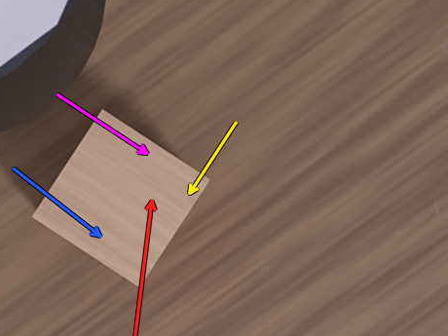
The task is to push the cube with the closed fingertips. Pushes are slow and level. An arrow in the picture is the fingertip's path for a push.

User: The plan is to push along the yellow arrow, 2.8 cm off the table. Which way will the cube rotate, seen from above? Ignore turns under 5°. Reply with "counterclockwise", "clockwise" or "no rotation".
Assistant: clockwise
